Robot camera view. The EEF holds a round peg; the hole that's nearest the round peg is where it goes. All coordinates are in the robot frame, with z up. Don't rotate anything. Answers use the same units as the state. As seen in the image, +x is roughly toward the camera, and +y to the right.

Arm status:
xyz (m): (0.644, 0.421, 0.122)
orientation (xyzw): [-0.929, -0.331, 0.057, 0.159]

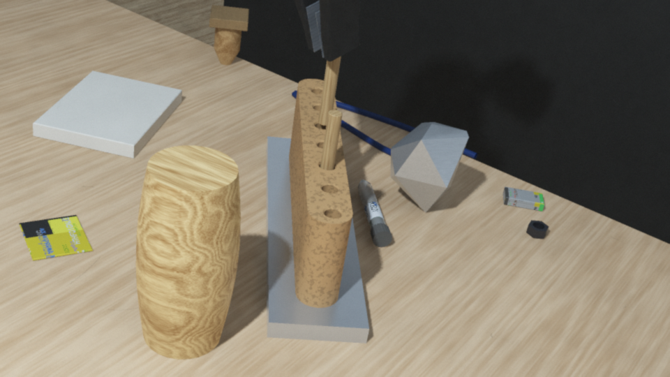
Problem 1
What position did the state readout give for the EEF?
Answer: (0.644, 0.421, 0.122)
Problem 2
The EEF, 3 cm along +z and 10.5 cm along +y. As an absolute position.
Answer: (0.644, 0.526, 0.152)
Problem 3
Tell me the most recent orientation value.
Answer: [-0.929, -0.331, 0.057, 0.159]
